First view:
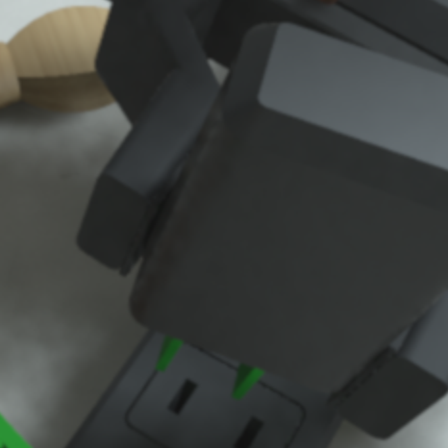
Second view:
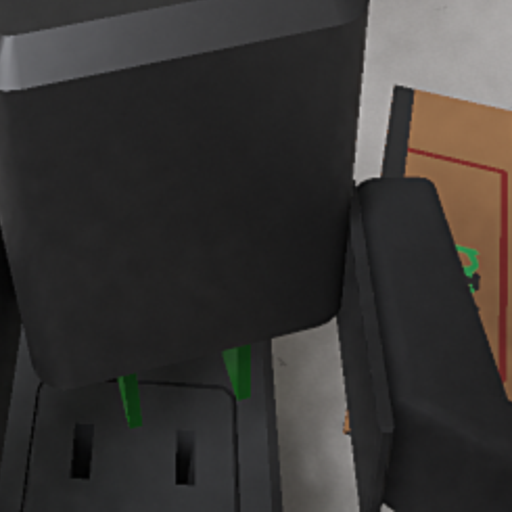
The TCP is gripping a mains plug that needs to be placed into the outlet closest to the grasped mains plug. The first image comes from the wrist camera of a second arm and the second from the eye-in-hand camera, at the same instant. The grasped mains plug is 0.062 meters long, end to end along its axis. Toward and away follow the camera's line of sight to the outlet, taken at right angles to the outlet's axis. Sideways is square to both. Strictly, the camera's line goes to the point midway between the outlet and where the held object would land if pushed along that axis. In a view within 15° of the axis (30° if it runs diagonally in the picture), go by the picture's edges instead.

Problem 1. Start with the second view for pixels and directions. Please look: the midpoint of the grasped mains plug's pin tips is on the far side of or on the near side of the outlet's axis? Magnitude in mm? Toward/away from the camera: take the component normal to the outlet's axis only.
Far side, 1 mm

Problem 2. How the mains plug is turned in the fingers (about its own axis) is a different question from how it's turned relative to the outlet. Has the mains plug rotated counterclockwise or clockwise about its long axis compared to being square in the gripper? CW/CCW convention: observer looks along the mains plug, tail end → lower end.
Counterclockwise

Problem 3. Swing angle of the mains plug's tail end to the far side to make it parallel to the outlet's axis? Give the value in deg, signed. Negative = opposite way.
+3

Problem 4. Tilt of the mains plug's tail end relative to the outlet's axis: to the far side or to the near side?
Near side

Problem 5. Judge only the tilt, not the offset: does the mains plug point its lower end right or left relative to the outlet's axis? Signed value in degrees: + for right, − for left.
+7

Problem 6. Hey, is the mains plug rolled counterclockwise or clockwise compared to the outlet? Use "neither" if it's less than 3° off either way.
Counterclockwise

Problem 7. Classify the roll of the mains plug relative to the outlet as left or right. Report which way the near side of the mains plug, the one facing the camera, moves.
Right
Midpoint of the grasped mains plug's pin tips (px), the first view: (201, 369)
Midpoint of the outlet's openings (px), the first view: (215, 415)
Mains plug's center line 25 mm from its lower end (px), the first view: (258, 289)
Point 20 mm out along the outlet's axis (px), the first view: (241, 358)
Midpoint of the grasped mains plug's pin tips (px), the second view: (183, 390)
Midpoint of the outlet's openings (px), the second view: (134, 454)
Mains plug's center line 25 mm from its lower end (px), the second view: (174, 253)
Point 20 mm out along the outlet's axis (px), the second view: (144, 354)
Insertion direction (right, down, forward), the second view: [-0.08, 0.80, 0.59]
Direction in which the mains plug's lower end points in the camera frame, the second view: [0.04, 0.78, 0.62]
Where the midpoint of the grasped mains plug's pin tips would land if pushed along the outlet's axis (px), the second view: (174, 450)
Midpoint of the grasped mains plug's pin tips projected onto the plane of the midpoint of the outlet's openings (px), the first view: (187, 403)

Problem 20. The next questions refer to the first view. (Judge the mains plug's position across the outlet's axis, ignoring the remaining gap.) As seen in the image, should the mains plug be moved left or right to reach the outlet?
Right

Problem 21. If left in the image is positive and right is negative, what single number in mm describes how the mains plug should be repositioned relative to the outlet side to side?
-5 mm
